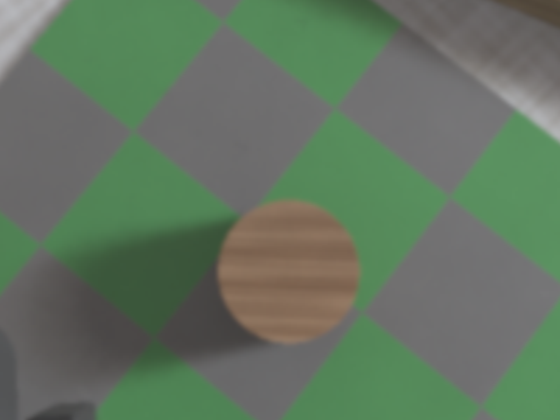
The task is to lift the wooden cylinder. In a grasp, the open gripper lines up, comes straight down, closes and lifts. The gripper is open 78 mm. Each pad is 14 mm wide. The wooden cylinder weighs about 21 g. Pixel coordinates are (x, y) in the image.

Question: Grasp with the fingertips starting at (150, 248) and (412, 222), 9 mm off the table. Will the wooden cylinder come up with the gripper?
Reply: Yes.
